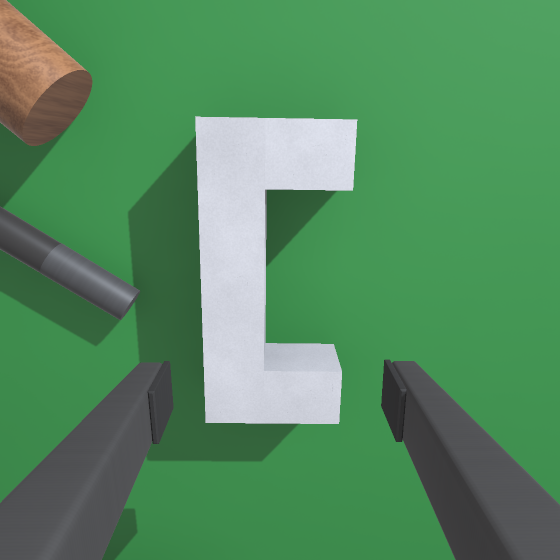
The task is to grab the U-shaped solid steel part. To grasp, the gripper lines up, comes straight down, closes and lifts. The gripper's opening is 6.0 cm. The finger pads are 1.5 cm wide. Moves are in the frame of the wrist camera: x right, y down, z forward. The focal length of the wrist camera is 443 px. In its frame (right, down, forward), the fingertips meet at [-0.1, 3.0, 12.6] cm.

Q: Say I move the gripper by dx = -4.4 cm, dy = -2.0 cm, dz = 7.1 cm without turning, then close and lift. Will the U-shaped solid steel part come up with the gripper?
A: No.

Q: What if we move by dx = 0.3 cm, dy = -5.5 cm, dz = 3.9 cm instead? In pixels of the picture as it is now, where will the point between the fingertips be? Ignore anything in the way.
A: [285, 211]

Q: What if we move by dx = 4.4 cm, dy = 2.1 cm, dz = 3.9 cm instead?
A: [397, 416]

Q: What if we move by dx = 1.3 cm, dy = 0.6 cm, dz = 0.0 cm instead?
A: [323, 403]

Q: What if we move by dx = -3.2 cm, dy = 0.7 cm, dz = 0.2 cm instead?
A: [168, 404]

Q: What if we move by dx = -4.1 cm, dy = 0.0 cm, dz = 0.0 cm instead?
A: [133, 383]

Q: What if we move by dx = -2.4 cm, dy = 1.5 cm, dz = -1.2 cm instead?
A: [183, 453]

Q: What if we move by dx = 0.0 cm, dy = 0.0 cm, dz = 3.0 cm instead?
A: [277, 363]
